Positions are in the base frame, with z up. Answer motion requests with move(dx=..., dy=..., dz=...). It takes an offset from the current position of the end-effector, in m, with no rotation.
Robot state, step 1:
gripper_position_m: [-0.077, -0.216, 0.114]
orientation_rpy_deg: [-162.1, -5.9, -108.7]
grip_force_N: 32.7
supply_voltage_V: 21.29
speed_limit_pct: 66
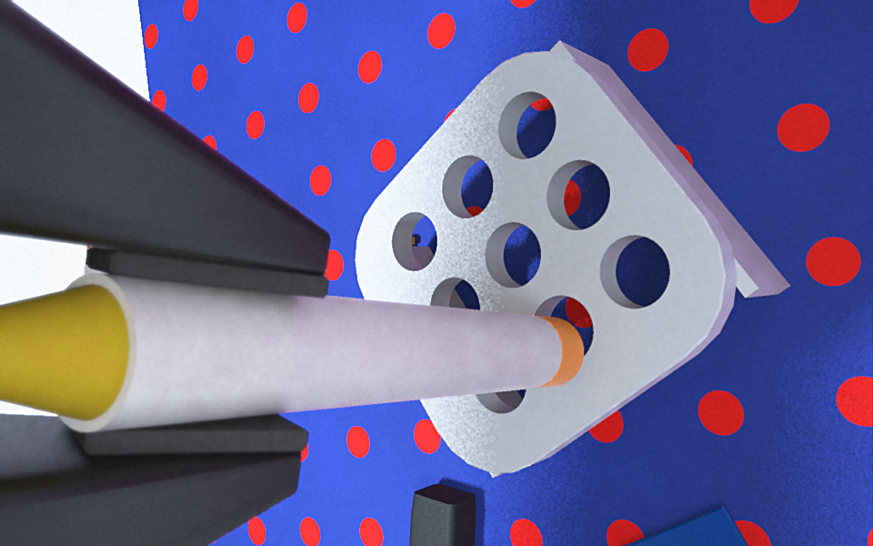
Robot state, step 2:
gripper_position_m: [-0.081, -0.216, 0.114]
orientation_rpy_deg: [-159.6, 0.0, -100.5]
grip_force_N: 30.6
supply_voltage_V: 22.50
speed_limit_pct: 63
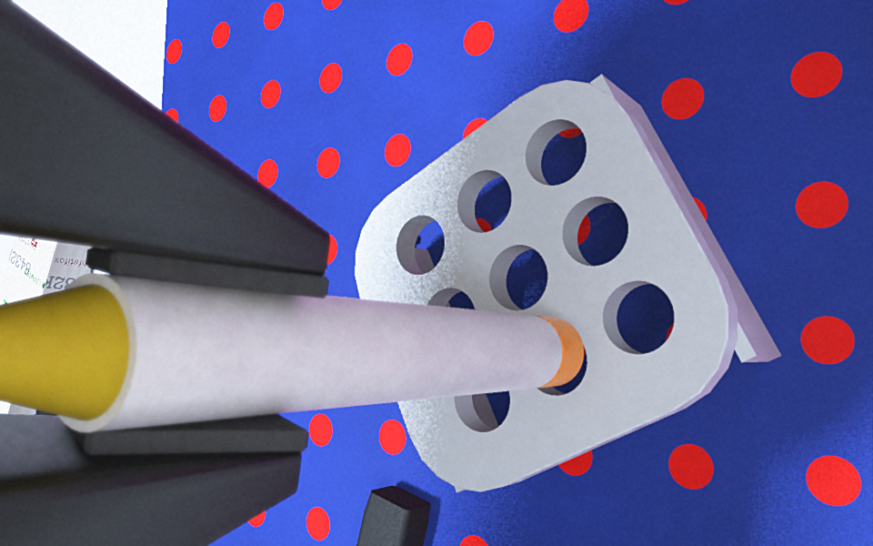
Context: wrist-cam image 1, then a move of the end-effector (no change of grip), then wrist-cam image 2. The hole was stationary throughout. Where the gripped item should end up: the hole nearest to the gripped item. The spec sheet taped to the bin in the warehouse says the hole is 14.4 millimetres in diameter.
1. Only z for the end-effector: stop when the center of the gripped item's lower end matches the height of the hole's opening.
move(dx=0.000, dy=0.000, dz=-0.003)
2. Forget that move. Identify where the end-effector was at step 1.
[-0.077, -0.216, 0.114]
